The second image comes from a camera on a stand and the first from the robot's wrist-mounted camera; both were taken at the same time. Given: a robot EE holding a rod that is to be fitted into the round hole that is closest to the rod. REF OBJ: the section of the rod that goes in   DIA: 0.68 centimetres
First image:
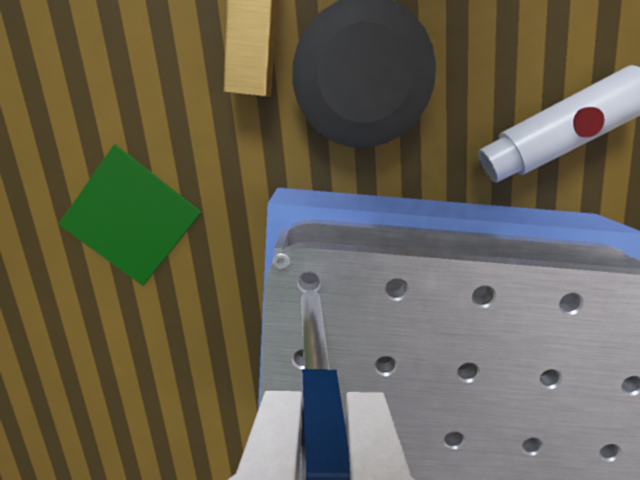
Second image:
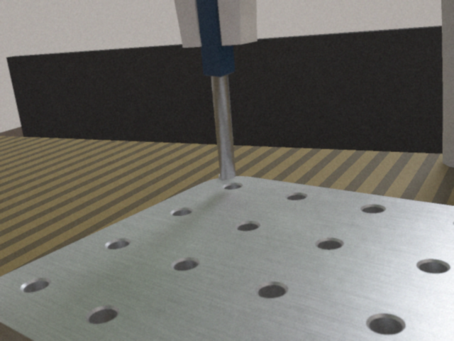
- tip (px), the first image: x=310, y=298
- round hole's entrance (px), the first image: x=309, y=282
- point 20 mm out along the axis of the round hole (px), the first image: x=306, y=306
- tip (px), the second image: x=227, y=176
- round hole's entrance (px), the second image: x=232, y=186
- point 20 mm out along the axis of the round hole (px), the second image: x=228, y=141
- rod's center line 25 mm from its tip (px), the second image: x=223, y=120
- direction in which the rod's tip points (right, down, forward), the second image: [0.08, 0.92, 0.39]
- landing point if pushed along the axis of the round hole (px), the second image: x=229, y=188
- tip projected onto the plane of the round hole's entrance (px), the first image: x=311, y=291
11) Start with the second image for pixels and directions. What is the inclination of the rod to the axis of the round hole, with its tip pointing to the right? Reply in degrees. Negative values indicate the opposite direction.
-1
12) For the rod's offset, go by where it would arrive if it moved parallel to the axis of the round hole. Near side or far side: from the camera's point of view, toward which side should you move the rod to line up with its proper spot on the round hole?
Far side
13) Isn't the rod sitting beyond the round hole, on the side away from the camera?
No
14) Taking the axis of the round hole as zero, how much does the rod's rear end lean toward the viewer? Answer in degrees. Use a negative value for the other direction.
6
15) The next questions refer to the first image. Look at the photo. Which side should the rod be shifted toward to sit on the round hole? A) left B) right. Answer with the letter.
A
